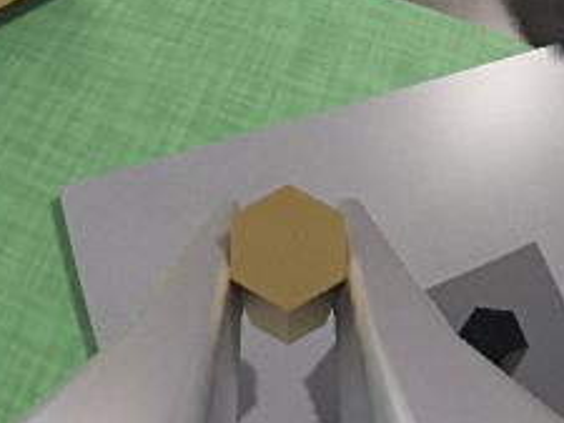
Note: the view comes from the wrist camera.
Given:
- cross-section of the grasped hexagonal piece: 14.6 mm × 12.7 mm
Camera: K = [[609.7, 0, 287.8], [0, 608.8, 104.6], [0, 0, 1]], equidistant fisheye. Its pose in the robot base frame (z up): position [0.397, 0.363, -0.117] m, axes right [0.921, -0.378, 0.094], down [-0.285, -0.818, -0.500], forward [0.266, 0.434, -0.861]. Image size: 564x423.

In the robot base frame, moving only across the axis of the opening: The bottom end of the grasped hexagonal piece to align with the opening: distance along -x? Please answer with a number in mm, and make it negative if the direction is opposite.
-33

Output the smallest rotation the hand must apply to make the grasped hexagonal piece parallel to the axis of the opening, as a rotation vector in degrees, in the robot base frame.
[0, 6, 0]

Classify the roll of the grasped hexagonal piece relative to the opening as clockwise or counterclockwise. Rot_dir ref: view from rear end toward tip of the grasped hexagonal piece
Clockwise

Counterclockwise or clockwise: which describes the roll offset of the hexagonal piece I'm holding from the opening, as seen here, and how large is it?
Clockwise, 20.5°.

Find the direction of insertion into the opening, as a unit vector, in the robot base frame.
[0.00, 0.00, -1.00]

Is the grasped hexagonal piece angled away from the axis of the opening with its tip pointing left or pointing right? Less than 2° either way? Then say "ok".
Right

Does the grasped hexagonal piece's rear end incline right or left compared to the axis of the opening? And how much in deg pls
5.4° left

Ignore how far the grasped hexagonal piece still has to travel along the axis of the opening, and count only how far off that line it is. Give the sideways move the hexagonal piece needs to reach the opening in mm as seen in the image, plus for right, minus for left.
+38 mm

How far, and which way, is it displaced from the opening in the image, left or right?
38 mm left

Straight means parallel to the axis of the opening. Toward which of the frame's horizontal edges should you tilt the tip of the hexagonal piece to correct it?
Toward the bottom edge

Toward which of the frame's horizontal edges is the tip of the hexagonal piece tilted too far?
Toward the top edge

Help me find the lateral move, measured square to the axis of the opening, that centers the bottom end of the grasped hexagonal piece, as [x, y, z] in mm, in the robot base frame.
[32.5, -21.8, 0.0]

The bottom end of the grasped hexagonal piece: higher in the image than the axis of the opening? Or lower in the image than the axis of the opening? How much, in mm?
8 mm higher

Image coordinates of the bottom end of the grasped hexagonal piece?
(288, 304)

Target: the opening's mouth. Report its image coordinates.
(492, 343)

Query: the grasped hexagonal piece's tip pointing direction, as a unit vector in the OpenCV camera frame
[0.00, 0.47, 0.88]

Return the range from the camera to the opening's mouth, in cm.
11.8 cm

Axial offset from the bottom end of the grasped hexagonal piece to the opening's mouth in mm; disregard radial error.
3 mm

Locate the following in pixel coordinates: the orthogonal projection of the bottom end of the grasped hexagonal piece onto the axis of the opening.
(498, 341)
